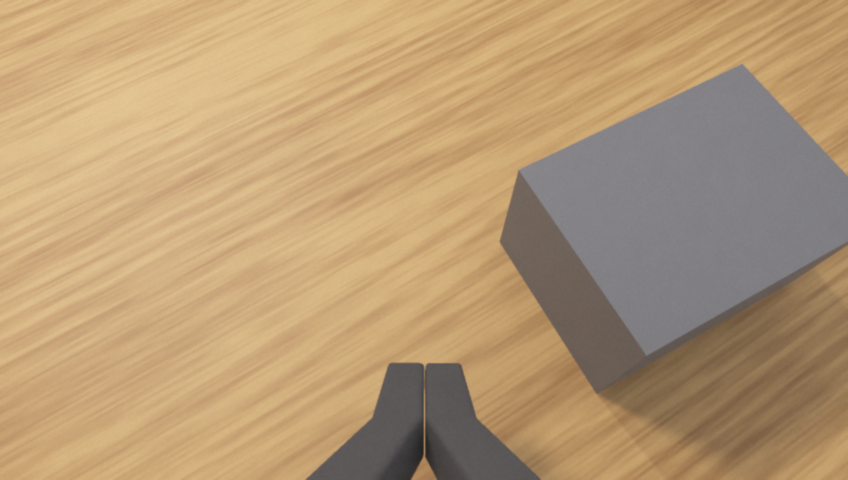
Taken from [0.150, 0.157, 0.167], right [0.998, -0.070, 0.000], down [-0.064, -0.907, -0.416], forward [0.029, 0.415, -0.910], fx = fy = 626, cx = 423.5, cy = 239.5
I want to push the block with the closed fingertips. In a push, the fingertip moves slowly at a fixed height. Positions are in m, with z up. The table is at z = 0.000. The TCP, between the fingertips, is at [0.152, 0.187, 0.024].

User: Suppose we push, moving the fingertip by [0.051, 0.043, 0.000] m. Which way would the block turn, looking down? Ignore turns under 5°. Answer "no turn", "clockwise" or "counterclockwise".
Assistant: clockwise
